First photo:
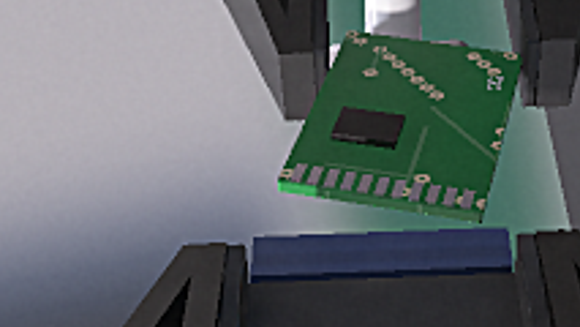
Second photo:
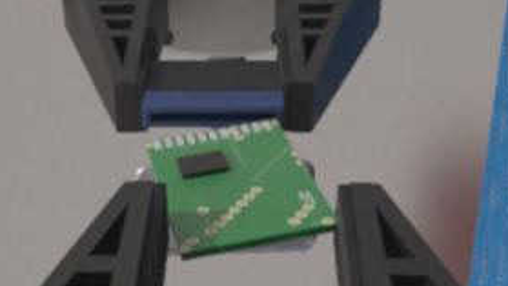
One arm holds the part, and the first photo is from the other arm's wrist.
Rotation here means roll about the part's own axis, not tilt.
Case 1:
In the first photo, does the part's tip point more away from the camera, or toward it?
Toward
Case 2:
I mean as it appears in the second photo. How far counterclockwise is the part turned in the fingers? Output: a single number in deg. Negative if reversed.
4
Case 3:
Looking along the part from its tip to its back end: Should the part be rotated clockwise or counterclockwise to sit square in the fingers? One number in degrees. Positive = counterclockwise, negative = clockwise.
4
